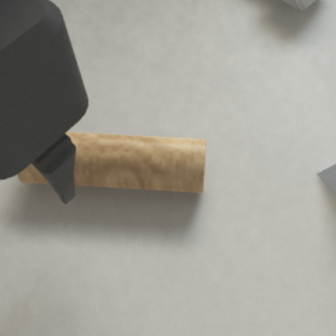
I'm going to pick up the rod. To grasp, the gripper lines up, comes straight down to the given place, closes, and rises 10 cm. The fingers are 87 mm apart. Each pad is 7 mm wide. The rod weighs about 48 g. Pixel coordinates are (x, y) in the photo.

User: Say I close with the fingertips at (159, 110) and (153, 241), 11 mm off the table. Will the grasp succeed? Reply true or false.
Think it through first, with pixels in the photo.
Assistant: Way in: clear.
The fingers overlap it by 21 mm from their tips.
Width at the pads: 31 mm
Once gripped, the pads press on it about 5° from head-on.
Weight: about 48 g
Center of mass: (114, 161), 24 mm horizontally from the middle of where it's gripped
The pads can hold that.
Answer: true
